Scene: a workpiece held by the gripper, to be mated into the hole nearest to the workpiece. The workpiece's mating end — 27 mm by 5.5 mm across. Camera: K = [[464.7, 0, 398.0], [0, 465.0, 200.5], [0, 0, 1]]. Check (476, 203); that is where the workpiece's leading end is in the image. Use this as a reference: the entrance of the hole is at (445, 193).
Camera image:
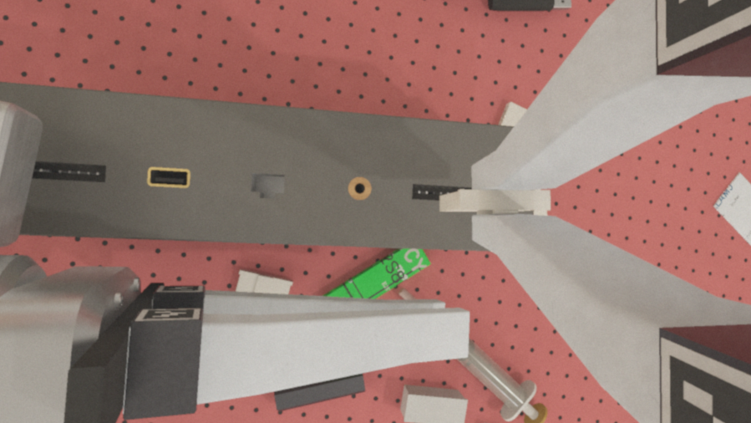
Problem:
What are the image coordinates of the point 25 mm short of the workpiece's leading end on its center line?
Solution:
(502, 200)
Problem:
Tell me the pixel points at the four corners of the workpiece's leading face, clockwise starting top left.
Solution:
(439, 196), (511, 196), (511, 211), (439, 211)
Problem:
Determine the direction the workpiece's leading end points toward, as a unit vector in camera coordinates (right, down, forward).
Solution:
[-0.16, 0.05, 0.99]
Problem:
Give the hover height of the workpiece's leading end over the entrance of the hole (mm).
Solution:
22.5 mm
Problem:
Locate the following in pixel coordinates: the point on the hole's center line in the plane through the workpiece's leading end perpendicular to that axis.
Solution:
(463, 192)
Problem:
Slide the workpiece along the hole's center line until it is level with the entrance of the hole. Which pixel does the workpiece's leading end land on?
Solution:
(456, 203)
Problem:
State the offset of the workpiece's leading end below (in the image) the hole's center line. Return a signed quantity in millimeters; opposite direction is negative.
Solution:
4.3
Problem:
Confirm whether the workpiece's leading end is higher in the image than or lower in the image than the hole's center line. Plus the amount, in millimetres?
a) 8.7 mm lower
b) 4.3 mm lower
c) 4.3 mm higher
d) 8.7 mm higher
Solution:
b
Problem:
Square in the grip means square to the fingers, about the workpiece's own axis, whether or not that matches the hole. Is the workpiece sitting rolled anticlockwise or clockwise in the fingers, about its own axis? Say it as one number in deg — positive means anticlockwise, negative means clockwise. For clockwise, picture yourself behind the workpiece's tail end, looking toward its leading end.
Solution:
-1
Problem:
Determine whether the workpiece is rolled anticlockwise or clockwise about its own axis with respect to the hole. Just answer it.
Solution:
Anticlockwise
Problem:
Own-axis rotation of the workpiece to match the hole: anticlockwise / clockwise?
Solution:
Clockwise
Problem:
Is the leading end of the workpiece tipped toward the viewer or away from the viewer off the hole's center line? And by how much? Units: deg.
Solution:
Away, 1°
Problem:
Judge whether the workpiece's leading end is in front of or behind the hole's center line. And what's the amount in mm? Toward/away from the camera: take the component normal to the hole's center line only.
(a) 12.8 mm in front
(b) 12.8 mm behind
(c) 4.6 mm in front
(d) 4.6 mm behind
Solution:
d
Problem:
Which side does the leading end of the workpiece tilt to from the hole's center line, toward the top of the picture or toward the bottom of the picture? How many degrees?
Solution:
Down, 3°
